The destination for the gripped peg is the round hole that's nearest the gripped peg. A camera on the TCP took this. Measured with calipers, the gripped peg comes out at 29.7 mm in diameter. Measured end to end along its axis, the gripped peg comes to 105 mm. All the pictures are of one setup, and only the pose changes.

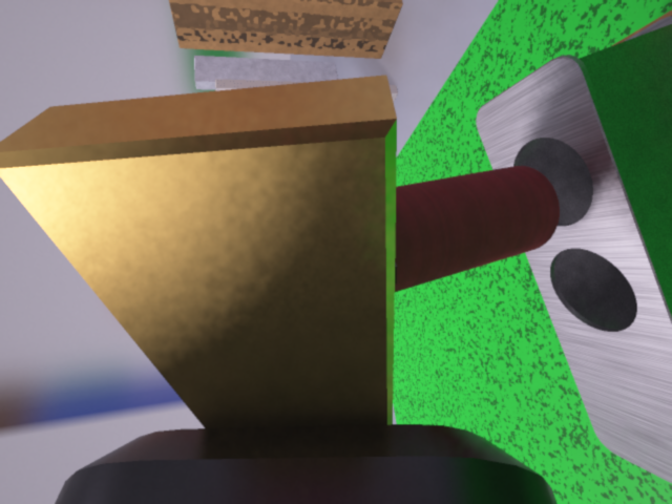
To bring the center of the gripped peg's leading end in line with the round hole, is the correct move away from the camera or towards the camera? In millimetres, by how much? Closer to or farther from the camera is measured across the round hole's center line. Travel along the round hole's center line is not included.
Towards, 3.4 mm
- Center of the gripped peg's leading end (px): (518, 209)
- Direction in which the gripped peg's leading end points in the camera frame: [0.89, -0.21, 0.39]

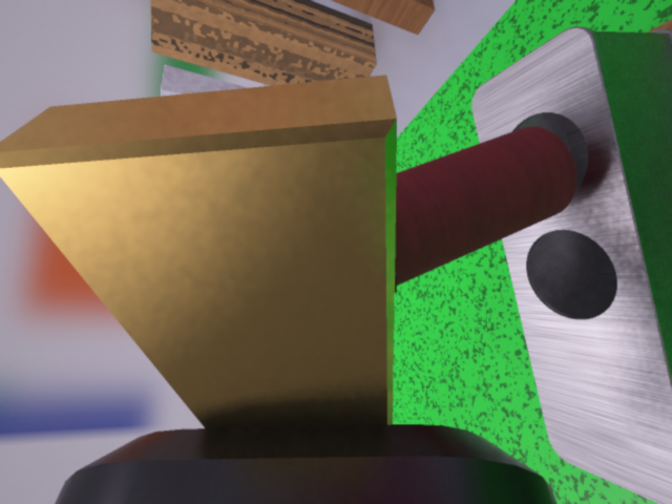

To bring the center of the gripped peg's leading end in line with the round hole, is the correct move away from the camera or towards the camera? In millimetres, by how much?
Away, 5.9 mm
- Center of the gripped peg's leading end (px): (533, 173)
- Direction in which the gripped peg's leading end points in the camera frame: [0.90, -0.36, 0.26]

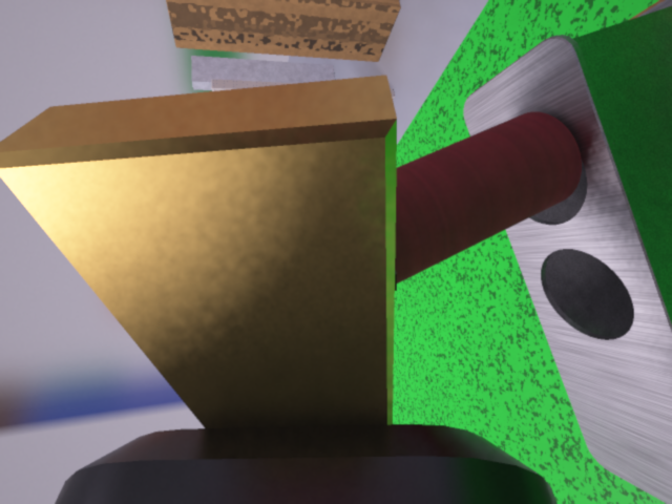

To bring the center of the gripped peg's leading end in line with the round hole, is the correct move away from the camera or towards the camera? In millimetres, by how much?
Away, 2.9 mm
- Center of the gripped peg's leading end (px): (537, 159)
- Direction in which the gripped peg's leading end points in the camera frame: [0.89, -0.41, 0.21]

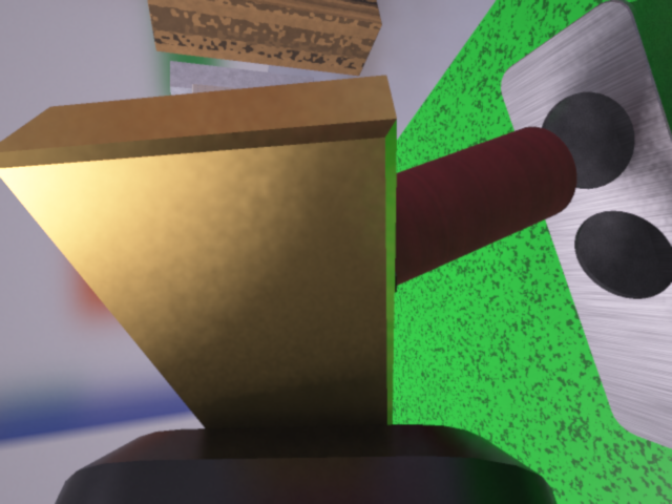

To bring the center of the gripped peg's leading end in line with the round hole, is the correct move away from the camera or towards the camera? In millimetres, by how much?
Towards, 1.7 mm
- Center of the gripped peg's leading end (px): (533, 173)
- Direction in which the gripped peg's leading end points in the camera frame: [0.90, -0.36, 0.26]

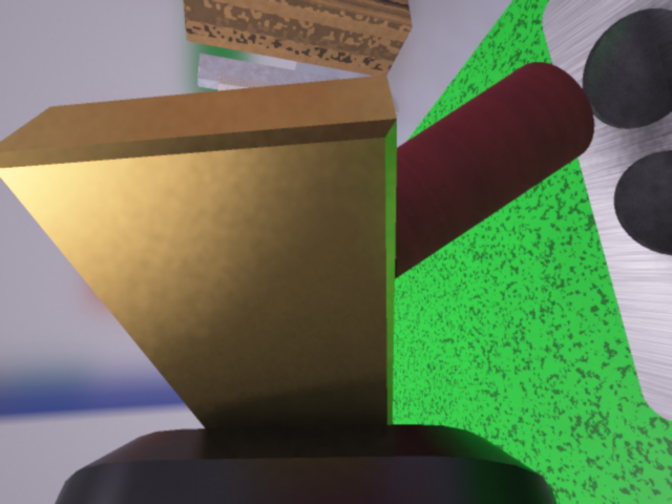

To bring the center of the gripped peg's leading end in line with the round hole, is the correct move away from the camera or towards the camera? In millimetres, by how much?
Towards, 2.3 mm
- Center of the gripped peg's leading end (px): (546, 114)
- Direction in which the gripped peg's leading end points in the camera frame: [0.83, -0.55, 0.04]

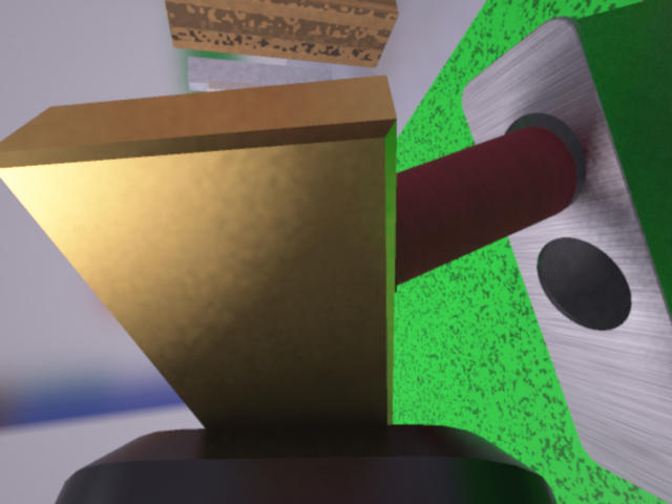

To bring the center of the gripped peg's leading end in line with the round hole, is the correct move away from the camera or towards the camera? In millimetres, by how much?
Towards, 2.1 mm
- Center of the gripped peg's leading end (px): (533, 173)
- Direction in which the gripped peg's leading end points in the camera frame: [0.90, -0.36, 0.26]

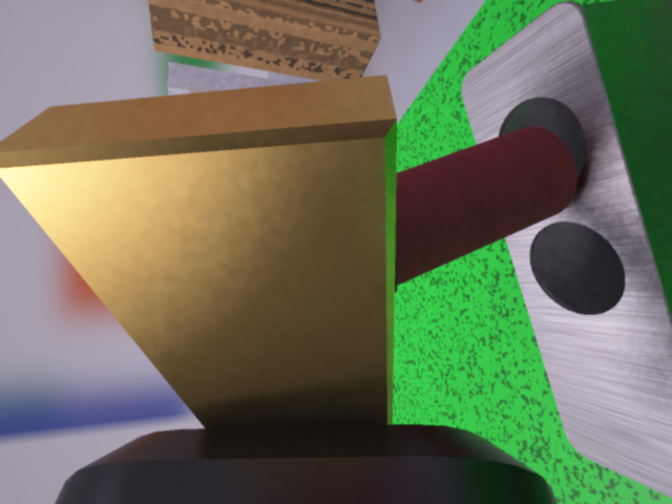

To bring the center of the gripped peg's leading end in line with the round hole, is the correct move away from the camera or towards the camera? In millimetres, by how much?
0.0 mm
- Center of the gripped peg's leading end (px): (533, 173)
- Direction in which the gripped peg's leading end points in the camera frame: [0.90, -0.36, 0.26]
